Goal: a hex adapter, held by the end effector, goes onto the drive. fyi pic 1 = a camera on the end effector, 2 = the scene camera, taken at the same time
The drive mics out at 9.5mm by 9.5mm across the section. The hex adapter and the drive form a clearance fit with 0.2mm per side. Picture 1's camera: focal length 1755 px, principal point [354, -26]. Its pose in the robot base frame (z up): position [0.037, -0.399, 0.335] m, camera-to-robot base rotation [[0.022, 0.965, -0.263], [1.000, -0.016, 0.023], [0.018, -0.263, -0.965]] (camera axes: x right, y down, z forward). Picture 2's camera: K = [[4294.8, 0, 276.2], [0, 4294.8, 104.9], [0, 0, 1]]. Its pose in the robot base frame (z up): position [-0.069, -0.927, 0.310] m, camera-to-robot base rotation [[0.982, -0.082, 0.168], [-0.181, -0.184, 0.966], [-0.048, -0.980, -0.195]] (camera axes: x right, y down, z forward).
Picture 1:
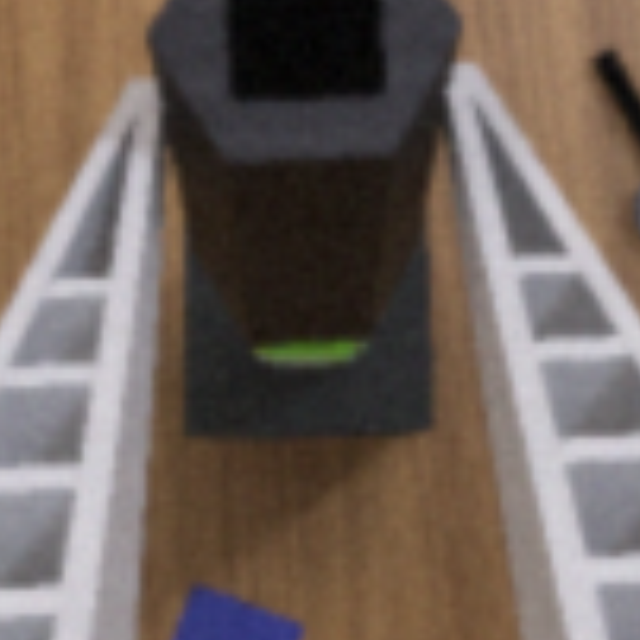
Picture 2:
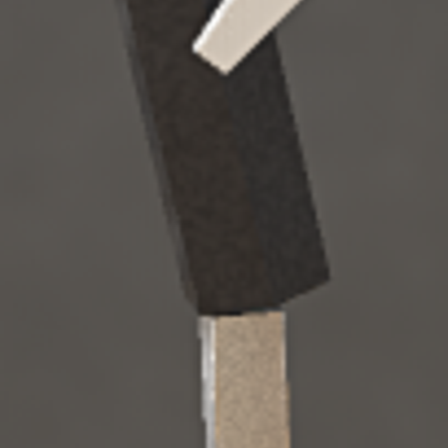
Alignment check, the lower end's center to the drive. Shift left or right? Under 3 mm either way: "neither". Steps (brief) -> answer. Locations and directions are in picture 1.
Lower end at [305, 247], drive at [300, 222]
Gap along the axis ≈ 1.7 mm
Pushed straight on, it lands at [306, 249]
Its miss has a component of 5.9 px right
Scale that way ≈ 11.23 px/mm
Offset = 5.9 / 11.23 = 0.5 mm
=> neither
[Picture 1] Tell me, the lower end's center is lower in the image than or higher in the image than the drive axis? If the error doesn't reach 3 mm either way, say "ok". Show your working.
Lower end at [305, 247], drive at [300, 222]
Gap along the axis ≈ 1.7 mm
Pushed straight on, it lands at [306, 249]
Its miss has a component of 27.4 px down in the image
Scale that way ≈ 11.27 px/mm
Offset = 27.4 / 11.27 = 2.4 mm
=> ok
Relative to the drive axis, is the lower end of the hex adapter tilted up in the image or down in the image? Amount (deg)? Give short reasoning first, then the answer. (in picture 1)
Lower end at [305, 247]
30 mm back along its center line: [305, 129]
If it were straight, that would be at [302, 200]
The difference has a component of 71.3 px up in the image
At about 13.79 px/mm, that's 71.3 / 13.79 = 5.2 mm
Its tail end leans asin(5.2 / 30) = 10° that way, so its lower end points down in the image
=> 10° down
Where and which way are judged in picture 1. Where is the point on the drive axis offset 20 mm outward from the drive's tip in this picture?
[297, 189]
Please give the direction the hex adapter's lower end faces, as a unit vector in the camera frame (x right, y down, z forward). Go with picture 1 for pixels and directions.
[-0.02, 0.43, 0.90]
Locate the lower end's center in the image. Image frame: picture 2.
[258, 291]
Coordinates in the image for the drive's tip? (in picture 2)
[240, 306]
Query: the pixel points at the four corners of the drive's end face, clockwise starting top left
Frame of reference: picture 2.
[198, 301], [270, 294], [284, 311], [210, 318]
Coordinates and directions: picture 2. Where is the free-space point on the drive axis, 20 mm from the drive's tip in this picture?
[232, 153]
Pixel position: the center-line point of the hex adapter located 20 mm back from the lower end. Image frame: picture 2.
[223, 142]
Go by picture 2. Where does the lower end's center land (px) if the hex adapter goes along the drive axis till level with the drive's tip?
[258, 303]
